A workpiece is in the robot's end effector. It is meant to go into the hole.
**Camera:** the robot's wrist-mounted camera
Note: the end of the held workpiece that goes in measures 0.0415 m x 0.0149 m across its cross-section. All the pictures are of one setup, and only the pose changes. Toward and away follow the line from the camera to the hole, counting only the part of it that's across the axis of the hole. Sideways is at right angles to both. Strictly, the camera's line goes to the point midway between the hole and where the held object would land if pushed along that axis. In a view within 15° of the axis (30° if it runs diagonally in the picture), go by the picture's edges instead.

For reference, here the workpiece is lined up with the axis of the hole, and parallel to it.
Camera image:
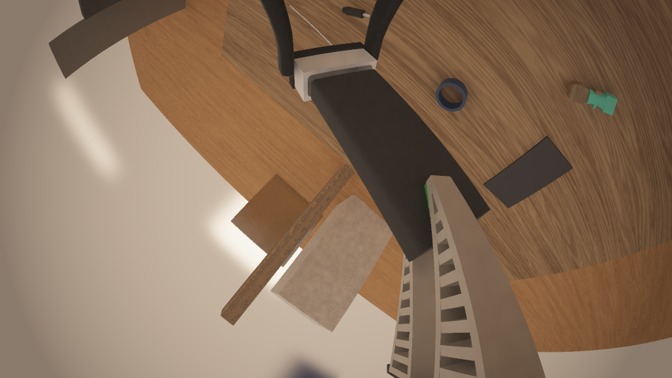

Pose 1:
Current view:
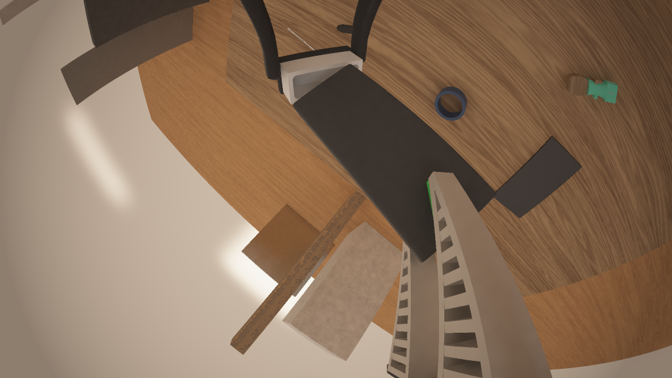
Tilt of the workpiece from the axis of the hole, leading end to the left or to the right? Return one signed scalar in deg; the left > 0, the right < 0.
4
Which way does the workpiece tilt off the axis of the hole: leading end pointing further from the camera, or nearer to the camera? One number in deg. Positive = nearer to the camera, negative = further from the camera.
10
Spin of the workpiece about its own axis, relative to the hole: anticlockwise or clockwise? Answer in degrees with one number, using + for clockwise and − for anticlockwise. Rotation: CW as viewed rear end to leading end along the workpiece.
-23
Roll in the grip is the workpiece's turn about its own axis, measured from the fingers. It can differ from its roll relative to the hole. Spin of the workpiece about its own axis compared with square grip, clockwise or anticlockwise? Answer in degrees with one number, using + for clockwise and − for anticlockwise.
-23
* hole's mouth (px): (327, 80)

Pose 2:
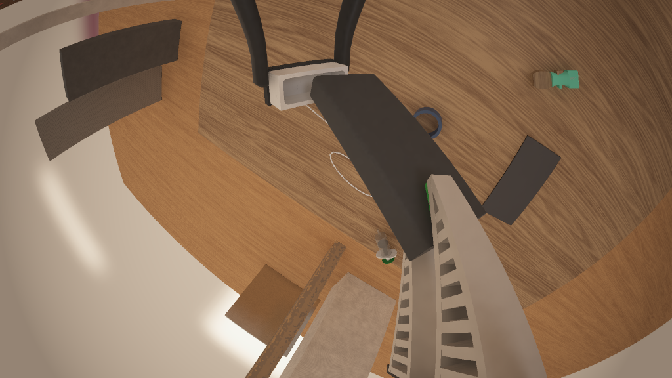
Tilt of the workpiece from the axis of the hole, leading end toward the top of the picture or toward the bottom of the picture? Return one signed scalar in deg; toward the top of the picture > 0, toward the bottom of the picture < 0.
21
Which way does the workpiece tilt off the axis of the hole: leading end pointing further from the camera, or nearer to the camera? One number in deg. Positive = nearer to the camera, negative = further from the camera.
3
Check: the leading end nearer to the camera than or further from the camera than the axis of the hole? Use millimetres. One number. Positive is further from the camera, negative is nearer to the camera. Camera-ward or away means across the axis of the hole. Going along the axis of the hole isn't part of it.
10.9
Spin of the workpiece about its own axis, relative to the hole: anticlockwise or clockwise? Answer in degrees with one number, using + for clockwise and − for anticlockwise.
2
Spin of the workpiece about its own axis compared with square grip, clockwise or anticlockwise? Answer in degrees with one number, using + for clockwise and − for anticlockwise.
9
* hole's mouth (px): (316, 86)

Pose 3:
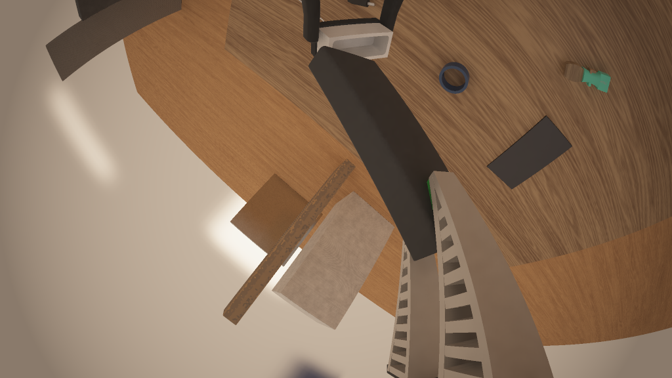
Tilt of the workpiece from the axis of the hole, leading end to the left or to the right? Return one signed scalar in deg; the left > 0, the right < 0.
-8
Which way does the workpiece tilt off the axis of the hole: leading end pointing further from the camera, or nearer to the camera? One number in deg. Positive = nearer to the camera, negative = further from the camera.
9
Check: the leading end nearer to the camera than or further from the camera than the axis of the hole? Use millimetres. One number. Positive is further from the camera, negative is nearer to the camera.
-20.8
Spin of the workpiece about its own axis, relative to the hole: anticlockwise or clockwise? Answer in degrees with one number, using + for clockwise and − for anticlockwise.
27
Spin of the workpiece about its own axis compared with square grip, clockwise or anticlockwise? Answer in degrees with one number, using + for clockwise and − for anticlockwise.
27
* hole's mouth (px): (361, 47)

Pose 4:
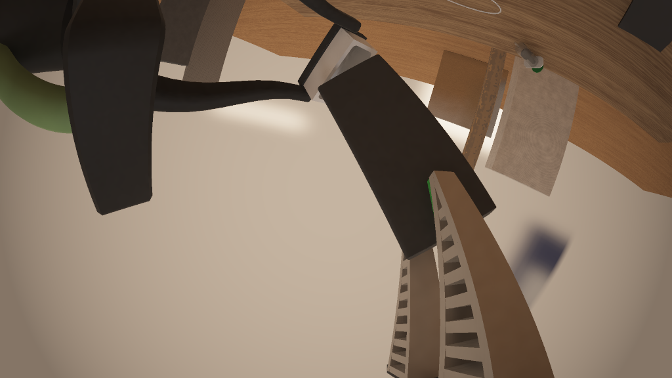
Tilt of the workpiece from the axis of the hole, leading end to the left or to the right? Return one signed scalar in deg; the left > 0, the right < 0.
-1
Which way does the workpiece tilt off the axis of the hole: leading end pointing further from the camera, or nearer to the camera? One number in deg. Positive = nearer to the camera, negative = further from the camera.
-2
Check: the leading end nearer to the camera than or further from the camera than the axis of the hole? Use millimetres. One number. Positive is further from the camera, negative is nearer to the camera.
-2.9
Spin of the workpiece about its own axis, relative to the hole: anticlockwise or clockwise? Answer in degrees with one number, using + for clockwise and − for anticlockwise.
33
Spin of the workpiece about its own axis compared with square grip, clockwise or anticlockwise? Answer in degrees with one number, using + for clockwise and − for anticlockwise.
-27
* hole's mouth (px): (344, 75)

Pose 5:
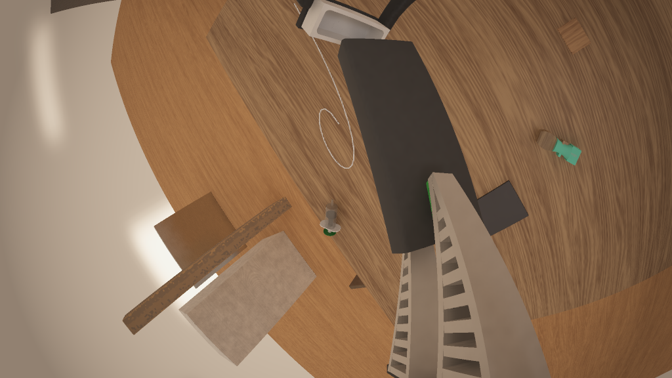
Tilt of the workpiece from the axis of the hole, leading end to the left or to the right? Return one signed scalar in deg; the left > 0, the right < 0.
-18
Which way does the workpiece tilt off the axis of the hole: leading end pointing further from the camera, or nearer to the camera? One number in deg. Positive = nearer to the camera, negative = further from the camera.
6
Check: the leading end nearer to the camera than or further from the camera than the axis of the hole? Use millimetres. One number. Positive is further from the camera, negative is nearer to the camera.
6.0
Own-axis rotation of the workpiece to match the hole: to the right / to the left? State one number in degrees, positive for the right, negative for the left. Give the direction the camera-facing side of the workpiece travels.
22
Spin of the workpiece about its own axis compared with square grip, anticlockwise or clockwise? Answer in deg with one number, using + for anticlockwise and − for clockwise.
-2
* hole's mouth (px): (352, 31)

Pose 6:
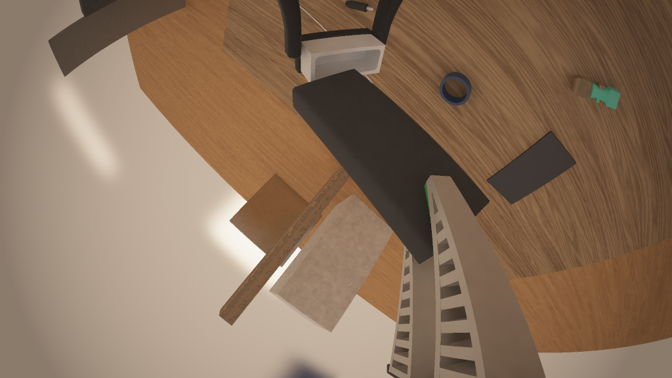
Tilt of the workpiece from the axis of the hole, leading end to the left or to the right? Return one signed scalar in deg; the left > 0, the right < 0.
7
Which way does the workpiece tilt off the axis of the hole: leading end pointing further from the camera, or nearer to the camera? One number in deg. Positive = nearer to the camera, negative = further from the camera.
6
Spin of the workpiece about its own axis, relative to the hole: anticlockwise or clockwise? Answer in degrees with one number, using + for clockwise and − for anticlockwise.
0
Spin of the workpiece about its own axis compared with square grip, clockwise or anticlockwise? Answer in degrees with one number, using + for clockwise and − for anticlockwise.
0
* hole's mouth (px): (348, 63)

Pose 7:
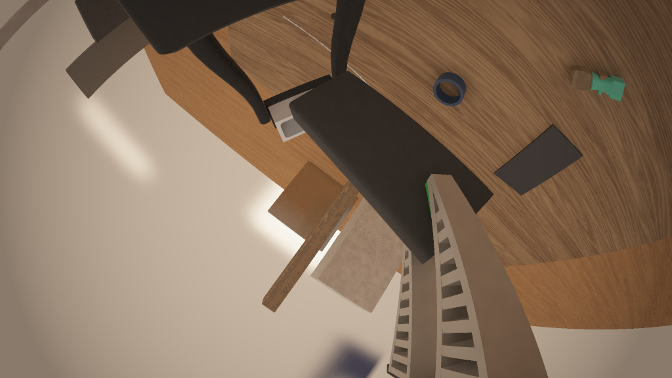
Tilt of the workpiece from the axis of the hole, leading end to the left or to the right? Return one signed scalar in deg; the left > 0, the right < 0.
11
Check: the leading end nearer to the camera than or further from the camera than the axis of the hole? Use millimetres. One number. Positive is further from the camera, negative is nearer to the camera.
-22.8
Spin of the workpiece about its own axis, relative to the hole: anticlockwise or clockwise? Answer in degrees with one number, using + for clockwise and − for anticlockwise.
-1
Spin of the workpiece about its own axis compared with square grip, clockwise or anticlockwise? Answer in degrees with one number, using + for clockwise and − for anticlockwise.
-12
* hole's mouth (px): (311, 119)
